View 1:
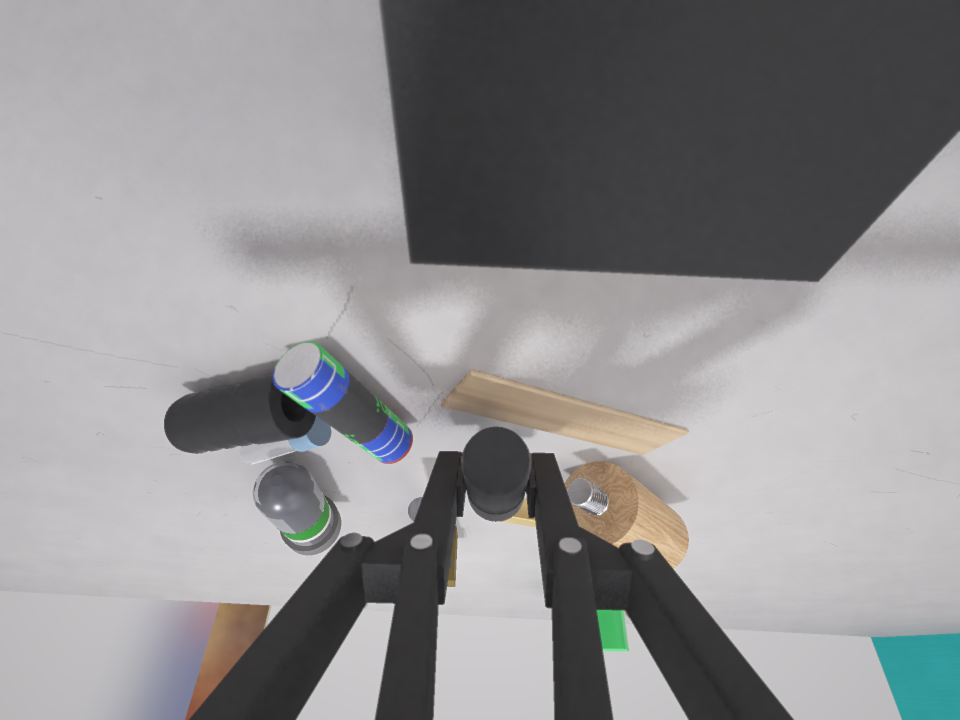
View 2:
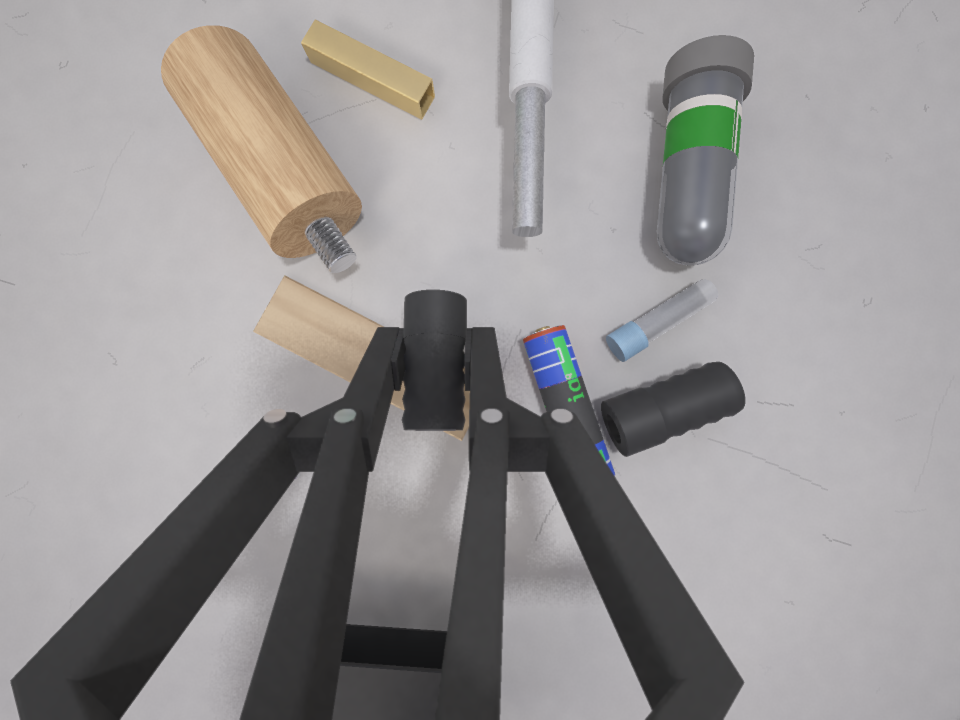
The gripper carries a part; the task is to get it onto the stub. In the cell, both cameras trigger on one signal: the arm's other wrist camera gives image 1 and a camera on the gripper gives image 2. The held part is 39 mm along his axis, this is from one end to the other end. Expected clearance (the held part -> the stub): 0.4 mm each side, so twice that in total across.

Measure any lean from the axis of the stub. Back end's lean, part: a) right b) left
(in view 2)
a
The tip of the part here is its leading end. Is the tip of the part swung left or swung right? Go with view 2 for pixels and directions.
It's swung left.
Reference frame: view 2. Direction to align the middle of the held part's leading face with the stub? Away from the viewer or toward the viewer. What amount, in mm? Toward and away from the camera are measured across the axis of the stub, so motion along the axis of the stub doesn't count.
0.6 mm toward
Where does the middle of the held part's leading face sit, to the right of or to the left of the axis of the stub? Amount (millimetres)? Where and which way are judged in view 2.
26.7 mm left
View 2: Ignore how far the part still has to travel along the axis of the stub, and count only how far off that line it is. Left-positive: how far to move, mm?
-26.7 mm
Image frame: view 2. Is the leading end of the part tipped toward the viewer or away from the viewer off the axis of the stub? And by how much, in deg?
5 degrees away
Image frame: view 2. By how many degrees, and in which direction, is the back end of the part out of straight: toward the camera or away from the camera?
5°, toward the camera
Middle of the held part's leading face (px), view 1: (495, 492)
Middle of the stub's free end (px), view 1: (420, 509)
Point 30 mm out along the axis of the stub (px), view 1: (410, 482)
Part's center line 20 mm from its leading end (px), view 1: (496, 476)
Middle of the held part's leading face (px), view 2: (435, 299)
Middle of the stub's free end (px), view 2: (527, 231)
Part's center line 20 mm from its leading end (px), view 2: (434, 365)
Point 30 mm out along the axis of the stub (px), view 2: (524, 330)
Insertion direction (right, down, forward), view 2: [0.03, -1.00, 0.08]
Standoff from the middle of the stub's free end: 21.3 mm
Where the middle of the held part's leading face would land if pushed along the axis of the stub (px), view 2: (438, 229)
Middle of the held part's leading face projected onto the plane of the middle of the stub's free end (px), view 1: (493, 510)
